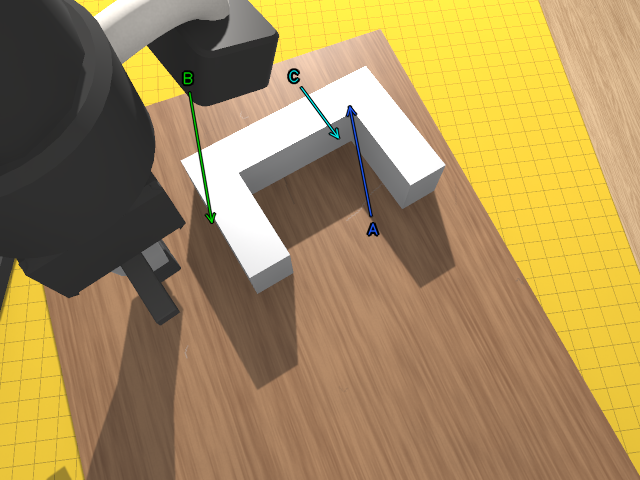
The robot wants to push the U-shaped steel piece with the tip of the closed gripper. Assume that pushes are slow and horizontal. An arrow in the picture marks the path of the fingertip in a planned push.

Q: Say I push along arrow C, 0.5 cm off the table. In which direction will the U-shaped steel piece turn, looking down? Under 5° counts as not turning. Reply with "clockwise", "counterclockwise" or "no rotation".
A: clockwise

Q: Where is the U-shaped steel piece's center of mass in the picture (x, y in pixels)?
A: (305, 164)
